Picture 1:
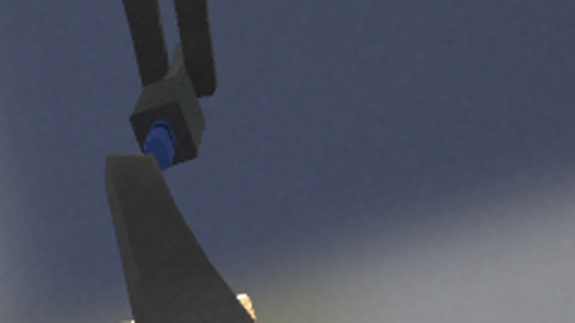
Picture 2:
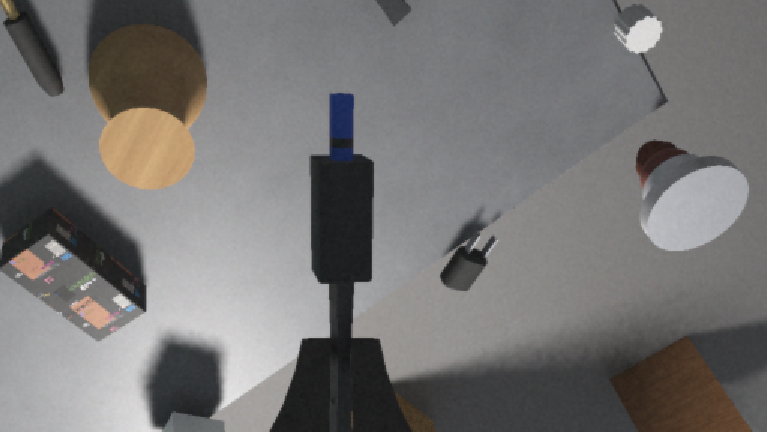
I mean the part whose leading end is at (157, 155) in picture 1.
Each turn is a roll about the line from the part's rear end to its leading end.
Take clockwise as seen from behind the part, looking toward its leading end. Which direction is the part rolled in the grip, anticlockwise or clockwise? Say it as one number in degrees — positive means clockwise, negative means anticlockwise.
10
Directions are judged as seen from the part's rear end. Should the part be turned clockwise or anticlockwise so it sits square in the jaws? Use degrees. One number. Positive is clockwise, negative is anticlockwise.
-10
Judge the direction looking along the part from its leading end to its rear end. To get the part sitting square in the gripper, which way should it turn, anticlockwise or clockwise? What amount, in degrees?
Clockwise, 10°
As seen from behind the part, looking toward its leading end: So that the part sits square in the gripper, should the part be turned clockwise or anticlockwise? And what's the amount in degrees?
Anticlockwise, 10°
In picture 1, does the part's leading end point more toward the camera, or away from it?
Toward
